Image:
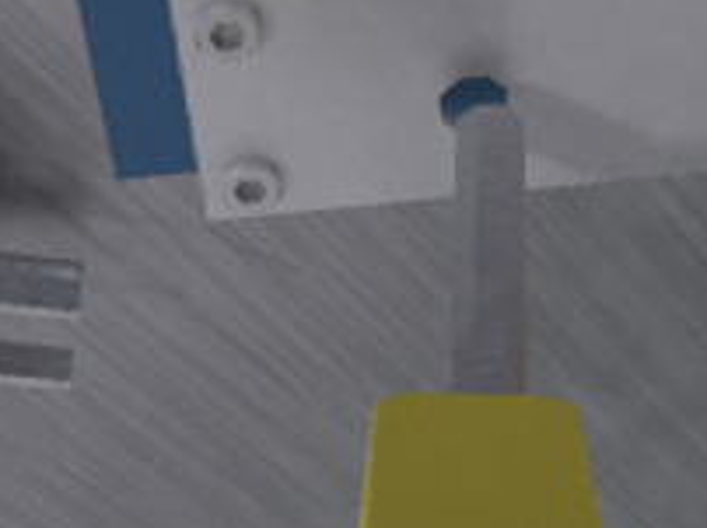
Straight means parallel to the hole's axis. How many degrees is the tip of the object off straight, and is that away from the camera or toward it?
7°, toward the camera
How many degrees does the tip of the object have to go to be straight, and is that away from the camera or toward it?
7°, away from the camera
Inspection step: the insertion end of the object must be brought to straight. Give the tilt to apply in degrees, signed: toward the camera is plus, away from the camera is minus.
-7°
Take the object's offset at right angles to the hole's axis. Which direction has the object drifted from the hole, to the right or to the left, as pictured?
It has drifted to the right.
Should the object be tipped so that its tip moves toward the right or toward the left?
Its tip should move toward the left.
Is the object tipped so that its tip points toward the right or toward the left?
Its tip points toward the right.
